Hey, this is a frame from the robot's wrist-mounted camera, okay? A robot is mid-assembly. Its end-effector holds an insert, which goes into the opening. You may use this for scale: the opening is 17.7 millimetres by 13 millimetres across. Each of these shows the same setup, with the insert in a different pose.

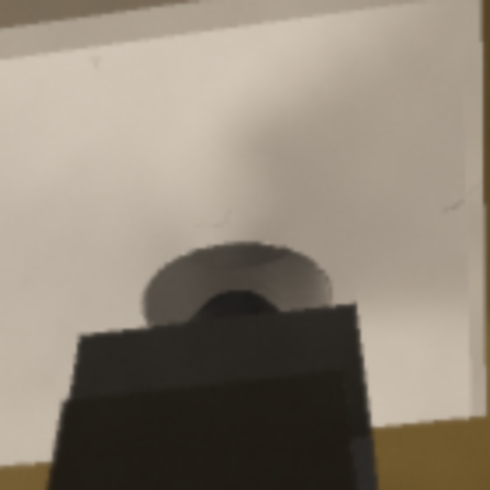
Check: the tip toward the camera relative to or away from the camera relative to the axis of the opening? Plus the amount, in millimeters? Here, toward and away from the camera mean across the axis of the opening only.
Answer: 0.0 mm
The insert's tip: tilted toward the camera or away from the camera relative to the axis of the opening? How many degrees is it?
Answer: 0.0 deg
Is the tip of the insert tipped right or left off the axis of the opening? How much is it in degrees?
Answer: 0.0 deg

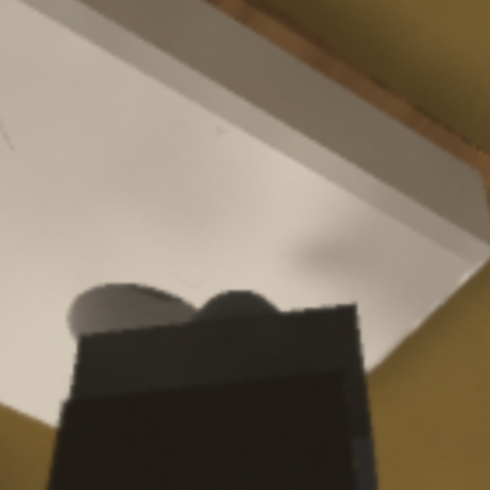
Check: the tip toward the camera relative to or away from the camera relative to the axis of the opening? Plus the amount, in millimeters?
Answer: Toward, 12.7 mm
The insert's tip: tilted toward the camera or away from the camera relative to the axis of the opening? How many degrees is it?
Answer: Away, 3.5 deg
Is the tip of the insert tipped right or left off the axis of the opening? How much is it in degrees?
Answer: Left, 1.2 deg

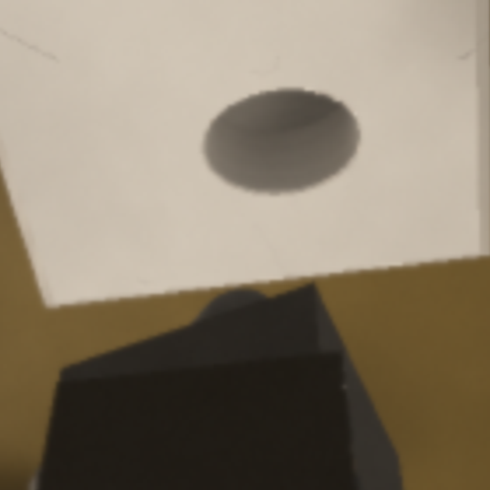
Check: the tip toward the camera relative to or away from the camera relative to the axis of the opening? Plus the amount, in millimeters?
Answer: Away, 1.1 mm
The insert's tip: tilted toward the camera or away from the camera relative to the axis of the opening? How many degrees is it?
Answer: 0.0 deg
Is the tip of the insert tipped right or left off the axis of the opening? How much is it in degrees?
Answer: 0.0 deg

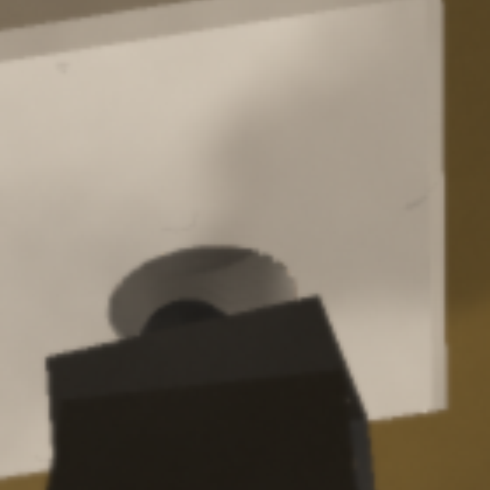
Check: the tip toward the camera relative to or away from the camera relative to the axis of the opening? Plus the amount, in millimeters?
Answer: Away, 0.3 mm
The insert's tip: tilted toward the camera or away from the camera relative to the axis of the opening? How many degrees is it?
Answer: Away, 0.5 deg
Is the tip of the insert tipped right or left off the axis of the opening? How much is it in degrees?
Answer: Left, 4.9 deg

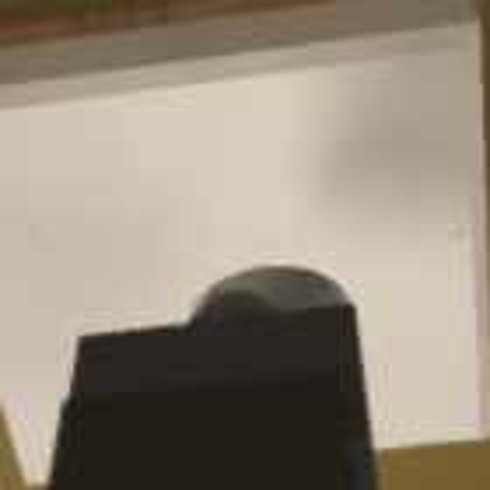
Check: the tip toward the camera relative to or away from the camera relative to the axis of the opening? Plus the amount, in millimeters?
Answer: Toward, 9.2 mm
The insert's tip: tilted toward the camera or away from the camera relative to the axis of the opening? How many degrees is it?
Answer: Toward, 8.0 deg
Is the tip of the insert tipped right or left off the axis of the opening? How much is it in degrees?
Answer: Left, 1.4 deg

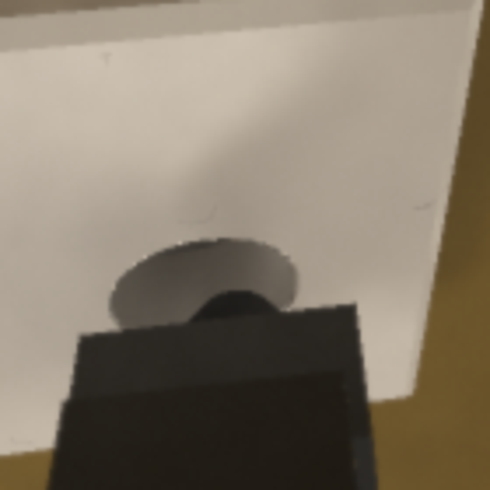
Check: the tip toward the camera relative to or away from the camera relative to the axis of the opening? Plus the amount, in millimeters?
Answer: Away, 1.4 mm
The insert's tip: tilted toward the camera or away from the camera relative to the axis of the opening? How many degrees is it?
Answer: Away, 7.1 deg
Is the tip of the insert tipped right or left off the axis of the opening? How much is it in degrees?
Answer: Right, 10.6 deg

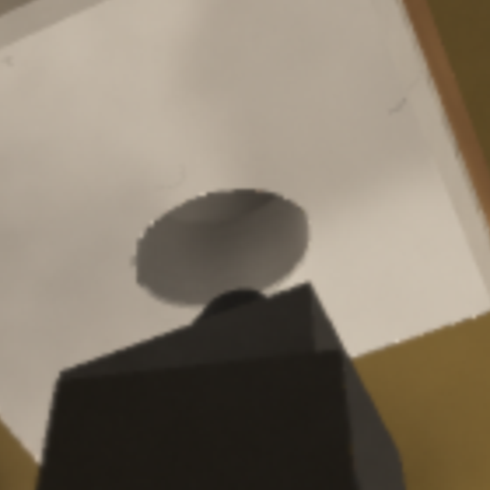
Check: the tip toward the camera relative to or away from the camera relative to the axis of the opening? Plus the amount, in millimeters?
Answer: Away, 2.4 mm
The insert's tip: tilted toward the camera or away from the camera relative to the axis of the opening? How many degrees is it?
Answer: Away, 2.2 deg
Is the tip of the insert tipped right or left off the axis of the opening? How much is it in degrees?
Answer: Right, 1.3 deg
